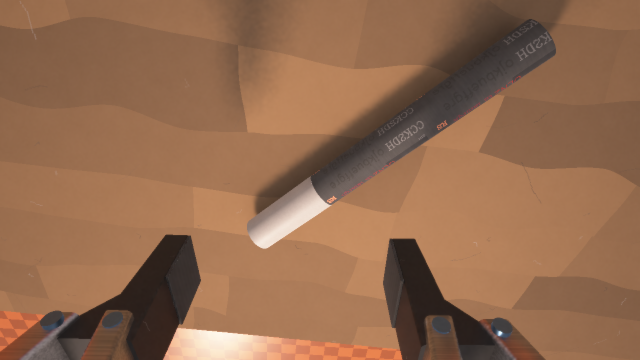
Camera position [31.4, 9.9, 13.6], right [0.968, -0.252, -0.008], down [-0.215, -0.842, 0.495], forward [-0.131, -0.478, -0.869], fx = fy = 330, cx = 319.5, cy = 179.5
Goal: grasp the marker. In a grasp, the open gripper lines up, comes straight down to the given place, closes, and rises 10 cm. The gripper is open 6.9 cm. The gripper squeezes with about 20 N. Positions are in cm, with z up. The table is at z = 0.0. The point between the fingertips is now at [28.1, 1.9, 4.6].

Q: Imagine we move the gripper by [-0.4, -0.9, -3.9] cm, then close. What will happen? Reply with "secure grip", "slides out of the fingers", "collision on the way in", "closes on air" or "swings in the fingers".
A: secure grip

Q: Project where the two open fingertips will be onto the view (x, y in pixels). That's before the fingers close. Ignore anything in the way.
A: [224, 216] and [367, 219]

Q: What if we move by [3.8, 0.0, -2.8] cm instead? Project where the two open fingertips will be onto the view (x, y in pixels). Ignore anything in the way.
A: [301, 195] and [464, 198]

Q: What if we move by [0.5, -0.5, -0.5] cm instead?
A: [218, 257] and [398, 260]
